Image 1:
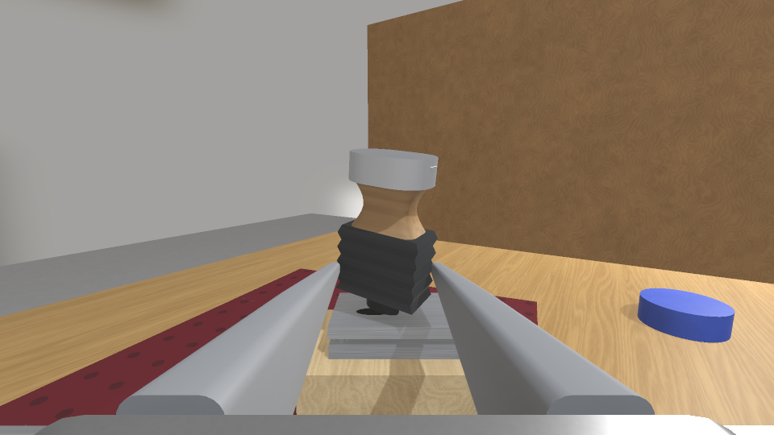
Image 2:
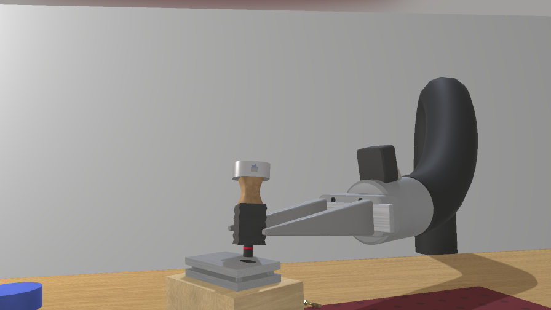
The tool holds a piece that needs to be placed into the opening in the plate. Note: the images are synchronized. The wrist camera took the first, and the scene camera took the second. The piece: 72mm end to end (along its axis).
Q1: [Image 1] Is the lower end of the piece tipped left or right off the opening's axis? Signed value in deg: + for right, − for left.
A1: -4

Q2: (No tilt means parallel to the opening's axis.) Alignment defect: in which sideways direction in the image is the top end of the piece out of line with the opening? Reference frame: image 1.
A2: Right

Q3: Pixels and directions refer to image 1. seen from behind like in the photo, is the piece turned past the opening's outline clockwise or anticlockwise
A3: clockwise

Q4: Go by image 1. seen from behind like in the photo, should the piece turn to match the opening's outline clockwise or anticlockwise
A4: anticlockwise

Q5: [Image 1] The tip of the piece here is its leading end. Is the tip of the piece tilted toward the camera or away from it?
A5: away

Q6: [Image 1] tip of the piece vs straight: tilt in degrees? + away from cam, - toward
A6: +7°

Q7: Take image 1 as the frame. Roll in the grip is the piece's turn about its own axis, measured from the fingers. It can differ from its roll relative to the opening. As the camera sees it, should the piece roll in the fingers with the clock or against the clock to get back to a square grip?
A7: against the clock

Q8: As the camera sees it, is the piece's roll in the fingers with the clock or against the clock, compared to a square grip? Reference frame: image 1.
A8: with the clock

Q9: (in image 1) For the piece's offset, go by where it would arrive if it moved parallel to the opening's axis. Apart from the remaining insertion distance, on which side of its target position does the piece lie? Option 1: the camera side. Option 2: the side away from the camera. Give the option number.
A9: 1
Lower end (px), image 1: (382, 308)
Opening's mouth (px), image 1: (374, 311)
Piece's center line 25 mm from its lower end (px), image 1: (385, 259)
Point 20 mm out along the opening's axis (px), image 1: (374, 271)
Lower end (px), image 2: (247, 256)
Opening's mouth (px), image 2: (247, 261)
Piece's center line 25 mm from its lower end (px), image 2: (249, 224)
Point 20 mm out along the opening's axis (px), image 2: (247, 234)
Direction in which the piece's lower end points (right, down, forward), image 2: [-0.03, 0.98, -0.18]
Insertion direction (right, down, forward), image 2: [0.03, 1.00, -0.04]
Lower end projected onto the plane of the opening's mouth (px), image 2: (248, 260)
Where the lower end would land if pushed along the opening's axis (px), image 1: (382, 314)
